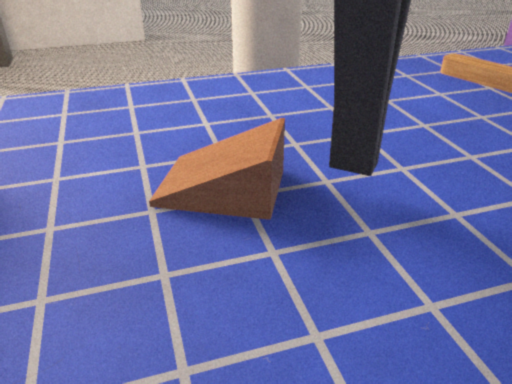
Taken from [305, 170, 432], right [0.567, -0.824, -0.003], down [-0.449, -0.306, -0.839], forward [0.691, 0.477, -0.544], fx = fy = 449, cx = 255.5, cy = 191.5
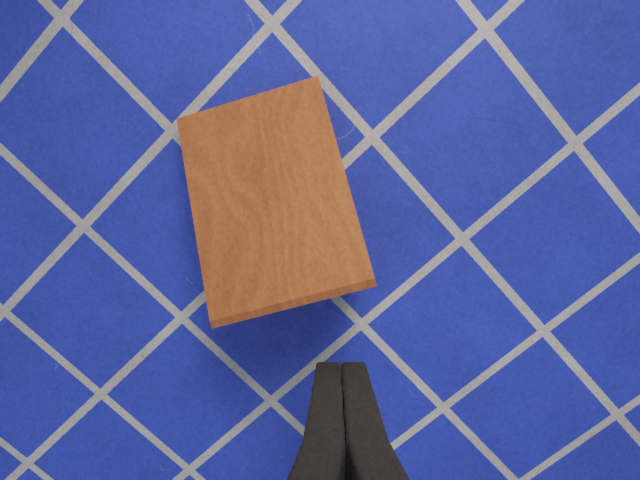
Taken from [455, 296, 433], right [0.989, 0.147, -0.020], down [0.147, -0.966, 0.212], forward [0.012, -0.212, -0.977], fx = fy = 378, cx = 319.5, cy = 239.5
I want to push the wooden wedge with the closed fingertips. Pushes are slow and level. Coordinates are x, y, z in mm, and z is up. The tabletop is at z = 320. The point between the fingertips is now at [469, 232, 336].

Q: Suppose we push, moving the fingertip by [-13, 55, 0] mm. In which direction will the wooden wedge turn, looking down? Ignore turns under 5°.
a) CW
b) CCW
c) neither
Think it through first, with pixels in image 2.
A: The push goes from [340, 391] to [323, 192].
In image 2, it goes mostly up.
The center of mass is at [279, 218]. Projected to the push's height, it's at [275, 222].
The push's line passes right of the center of mass.
Pushing up, right of the center of mass, turns it counterclockwise.
Answer: b
